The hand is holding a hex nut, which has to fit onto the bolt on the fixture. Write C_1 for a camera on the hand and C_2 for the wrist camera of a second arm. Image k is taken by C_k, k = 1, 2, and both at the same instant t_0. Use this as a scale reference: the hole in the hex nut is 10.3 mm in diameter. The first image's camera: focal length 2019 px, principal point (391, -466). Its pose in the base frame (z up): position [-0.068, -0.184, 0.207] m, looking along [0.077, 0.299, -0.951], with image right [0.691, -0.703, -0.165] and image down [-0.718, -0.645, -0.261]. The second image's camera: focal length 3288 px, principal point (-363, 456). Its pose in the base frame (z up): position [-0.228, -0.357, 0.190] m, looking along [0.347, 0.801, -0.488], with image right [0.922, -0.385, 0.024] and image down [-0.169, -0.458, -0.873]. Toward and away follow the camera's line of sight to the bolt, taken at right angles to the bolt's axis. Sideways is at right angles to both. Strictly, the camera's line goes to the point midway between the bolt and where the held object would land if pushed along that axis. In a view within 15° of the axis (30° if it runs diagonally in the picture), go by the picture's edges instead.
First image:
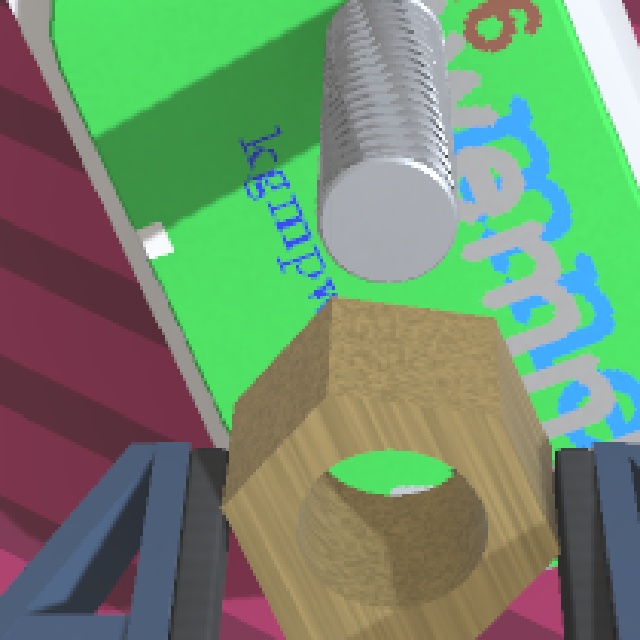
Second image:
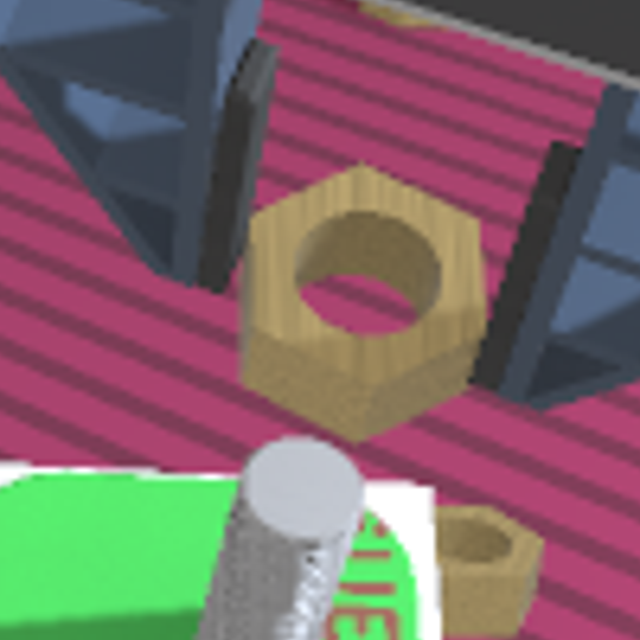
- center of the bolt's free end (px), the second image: (303, 487)
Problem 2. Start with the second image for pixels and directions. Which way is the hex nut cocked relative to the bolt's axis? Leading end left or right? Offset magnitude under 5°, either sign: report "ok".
ok
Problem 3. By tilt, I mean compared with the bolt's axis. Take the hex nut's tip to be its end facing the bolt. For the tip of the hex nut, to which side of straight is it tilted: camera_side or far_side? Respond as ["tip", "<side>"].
["tip", "far_side"]
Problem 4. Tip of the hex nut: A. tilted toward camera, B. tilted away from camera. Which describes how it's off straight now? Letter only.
B
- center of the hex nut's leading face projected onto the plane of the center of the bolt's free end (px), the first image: (388, 223)
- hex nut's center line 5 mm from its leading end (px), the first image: (392, 483)
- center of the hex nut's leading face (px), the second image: (351, 334)
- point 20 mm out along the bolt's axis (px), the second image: (348, 343)
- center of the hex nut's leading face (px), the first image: (392, 420)
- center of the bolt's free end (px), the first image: (388, 222)
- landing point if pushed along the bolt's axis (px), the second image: (303, 487)
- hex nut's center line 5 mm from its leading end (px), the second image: (360, 298)
